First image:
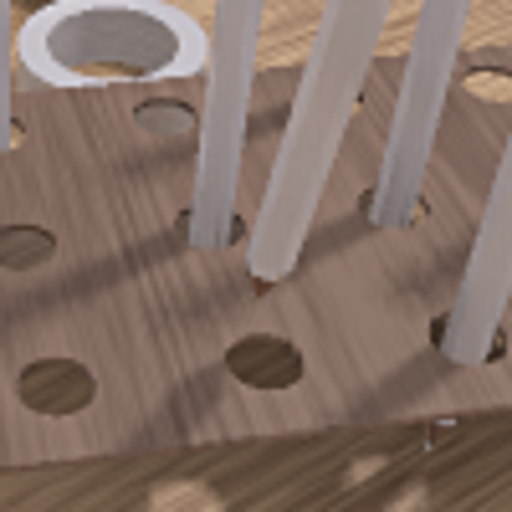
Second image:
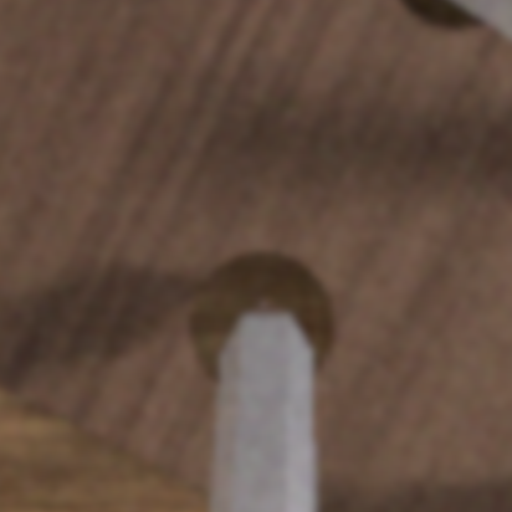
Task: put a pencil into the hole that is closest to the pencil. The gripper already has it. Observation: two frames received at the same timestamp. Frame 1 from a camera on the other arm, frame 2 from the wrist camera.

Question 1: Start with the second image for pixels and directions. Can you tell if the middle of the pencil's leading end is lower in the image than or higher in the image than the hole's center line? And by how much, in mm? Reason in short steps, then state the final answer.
Leading end at (268, 303), hole at (261, 327)
Gap along the axis ≈ 11.9 mm
Pushed straight in, it lands at (261, 279)
Its miss has a component of 47.6 px toward the top of the picture
Scale that way ≈ 10.16 px/mm
Offset = 47.6 / 10.16 = 4.7 mm
So: higher, 4.7 mm

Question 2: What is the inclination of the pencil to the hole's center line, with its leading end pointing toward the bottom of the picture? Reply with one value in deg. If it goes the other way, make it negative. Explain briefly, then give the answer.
Leading end at (268, 303)
30 mm back along its center line: (264, 439)
If it were straight, that would be at (292, 375)
The difference has a component of 65.1 px toward the bottom of the picture
At about 11.76 px/mm, that's 65.1 / 11.76 = 5.5 mm
Its rear end leans asin(5.5 / 30) = 11° that way, so its leading end points toward the top of the picture
So: -11

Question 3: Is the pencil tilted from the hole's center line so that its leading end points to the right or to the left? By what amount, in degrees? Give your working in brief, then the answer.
Leading end at (268, 303)
30 mm back along its center line: (264, 439)
If it were straight, that would be at (292, 375)
The difference has a component of 27.6 px to the left
At about 11.68 px/mm, that's 27.6 / 11.68 = 2.4 mm
Its rear end leans asin(2.4 / 30) = 5° that way, so its leading end points to the right
So: right, 5 deg
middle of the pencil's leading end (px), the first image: (255, 301)
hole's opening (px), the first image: (265, 360)
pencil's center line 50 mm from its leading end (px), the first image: (322, 108)
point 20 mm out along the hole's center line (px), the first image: (280, 282)
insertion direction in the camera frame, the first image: [0.01, 0.70, 0.72]
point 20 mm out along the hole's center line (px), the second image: (275, 372)
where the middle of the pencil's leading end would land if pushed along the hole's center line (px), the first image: (247, 347)
